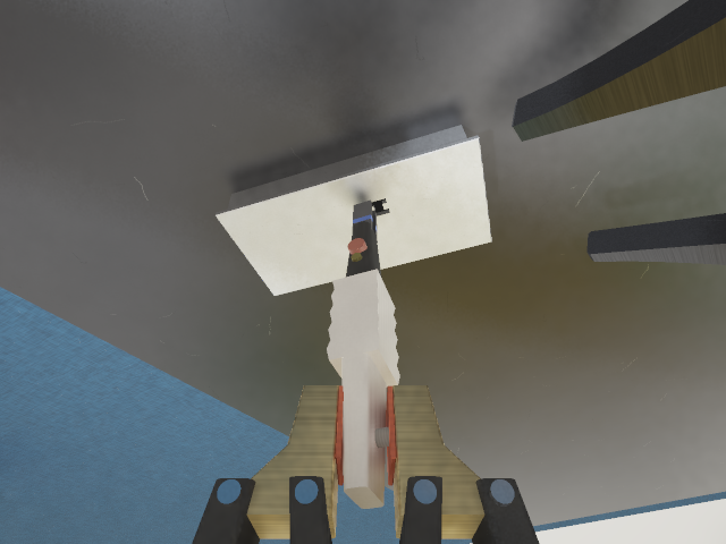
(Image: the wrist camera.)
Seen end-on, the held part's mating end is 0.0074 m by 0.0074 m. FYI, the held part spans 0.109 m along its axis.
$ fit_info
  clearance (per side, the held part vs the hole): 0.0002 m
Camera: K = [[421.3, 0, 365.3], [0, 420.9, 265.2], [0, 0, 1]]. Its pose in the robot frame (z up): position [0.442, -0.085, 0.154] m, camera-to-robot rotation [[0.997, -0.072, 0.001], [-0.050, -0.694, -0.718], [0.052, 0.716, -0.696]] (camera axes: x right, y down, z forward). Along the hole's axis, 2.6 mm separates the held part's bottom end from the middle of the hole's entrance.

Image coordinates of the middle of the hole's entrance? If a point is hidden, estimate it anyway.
(378, 208)
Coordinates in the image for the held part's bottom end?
(365, 209)
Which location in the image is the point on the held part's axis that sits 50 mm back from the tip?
(364, 298)
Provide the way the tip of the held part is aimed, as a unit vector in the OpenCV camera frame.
[0.00, -0.67, 0.74]
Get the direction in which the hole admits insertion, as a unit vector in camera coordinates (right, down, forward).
[-0.05, -0.72, 0.70]
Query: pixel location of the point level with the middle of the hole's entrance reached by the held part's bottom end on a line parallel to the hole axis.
(364, 205)
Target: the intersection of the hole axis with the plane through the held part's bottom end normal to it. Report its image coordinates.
(379, 212)
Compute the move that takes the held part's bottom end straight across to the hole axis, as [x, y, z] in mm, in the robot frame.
[5.7, -2.0, 0.0]
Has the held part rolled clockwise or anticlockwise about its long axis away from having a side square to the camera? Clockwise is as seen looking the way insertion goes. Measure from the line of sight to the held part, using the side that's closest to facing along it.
Anticlockwise
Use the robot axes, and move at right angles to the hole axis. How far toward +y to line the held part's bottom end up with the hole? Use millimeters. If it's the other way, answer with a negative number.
-2.0
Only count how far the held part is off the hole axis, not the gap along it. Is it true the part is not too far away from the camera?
Yes
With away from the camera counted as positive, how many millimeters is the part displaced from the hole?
-2.2 mm
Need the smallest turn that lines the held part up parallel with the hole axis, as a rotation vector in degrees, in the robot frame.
[4, 3, 0]
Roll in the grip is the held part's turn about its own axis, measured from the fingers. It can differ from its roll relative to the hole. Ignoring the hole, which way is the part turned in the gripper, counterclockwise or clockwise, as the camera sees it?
It's turned counterclockwise in the gripper.
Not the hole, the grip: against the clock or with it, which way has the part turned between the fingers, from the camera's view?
against
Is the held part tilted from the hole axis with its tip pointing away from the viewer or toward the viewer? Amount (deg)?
Away, 4 degrees
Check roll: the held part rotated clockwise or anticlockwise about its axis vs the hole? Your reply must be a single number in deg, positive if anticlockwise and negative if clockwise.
2
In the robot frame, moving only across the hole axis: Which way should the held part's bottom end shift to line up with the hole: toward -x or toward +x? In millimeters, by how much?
+x, 5.7 mm
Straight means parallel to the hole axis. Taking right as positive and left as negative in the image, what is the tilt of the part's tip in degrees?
3°
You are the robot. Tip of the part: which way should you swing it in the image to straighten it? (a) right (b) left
b
